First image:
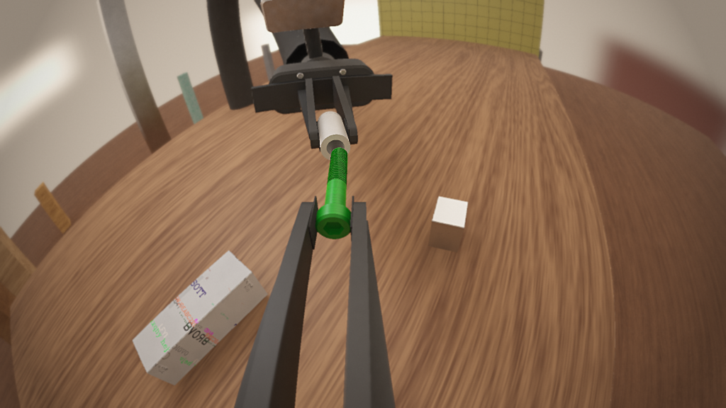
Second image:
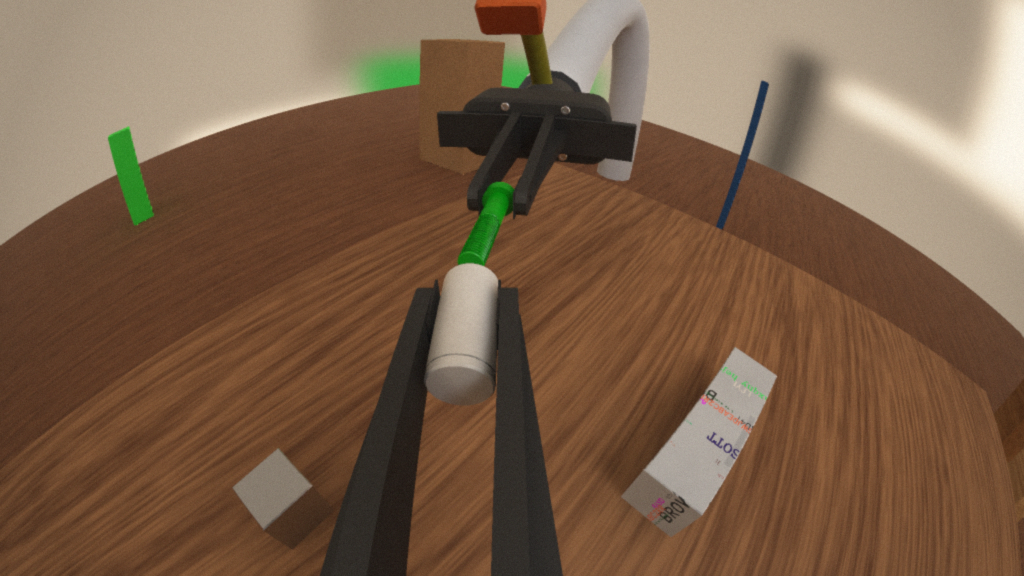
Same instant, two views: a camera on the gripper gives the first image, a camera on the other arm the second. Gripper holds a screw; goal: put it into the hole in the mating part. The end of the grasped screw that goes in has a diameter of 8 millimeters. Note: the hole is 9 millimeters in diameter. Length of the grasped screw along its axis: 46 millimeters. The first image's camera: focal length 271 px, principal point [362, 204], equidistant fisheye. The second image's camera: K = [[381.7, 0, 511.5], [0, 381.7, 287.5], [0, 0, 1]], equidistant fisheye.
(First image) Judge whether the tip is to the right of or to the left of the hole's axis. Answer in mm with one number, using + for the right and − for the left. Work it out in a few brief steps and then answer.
Tip at [339, 154], hole at [335, 147]
Gap along the axis ≈ 8.7 mm
Pushed straight in, it lands at [337, 146]
Its miss has a component of 2.2 px to the right
Scale that way ≈ 2.05 px/mm
Offset = 2.2 / 2.05 = 1.1 mm
Answer: 1.1
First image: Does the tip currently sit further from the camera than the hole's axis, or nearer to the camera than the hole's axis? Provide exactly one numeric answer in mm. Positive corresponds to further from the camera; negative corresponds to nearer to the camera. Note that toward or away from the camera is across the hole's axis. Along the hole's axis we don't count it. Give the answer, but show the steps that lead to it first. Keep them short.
The first image: tip at [339, 154], hole at [335, 147]
The second image: tip at [470, 263], hole at [471, 286]
Let g be the gap along the axis, d the offset away from the first image's camera, and s the offset to the right in the first image
s ≈ 1.1 mm
In the first image it looks 3.4 mm out along the axis: 0.48 g + 0.88 d - 0.01 s = 3.4
In the second image it looks 6.1 mm out along the axis: 0.64 g - 0.77 d - 0.01 s = 6.1
Solving: g = 8.6 mm, d = -0.8 mm
Answer: -0.8
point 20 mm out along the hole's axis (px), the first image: [340, 169]
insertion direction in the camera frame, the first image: [-0.19, -0.64, 0.75]
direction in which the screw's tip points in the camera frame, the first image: [-0.03, -0.67, 0.74]
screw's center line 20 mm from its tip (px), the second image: [486, 229]
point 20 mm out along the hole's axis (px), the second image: [476, 244]
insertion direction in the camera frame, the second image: [0.00, 0.64, -0.77]
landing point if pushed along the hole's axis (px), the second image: [467, 283]
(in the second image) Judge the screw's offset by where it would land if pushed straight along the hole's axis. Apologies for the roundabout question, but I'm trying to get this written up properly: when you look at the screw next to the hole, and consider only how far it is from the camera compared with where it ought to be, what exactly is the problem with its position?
It's too close to the camera
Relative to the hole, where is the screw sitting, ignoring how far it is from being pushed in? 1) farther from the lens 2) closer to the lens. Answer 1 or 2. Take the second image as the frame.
2
